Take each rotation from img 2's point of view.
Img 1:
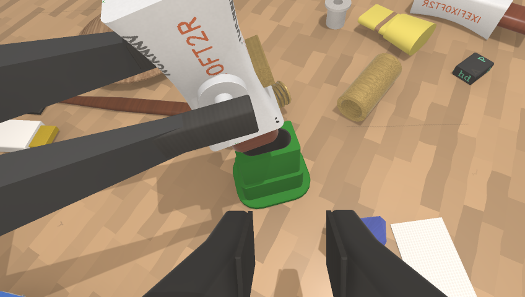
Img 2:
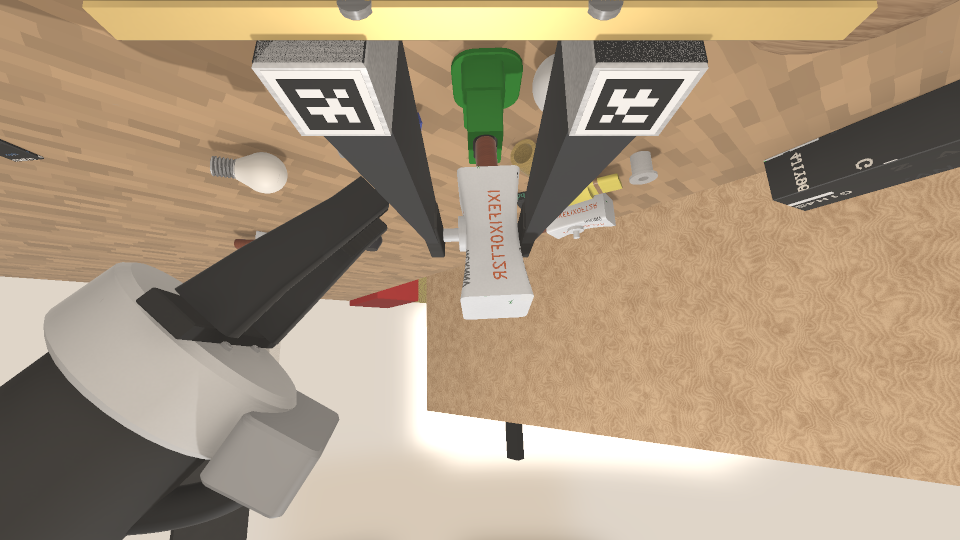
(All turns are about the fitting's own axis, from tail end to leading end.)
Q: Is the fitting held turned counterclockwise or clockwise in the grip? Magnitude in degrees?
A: Counterclockwise, 0.4°
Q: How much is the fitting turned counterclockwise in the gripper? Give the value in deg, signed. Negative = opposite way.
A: 0.4
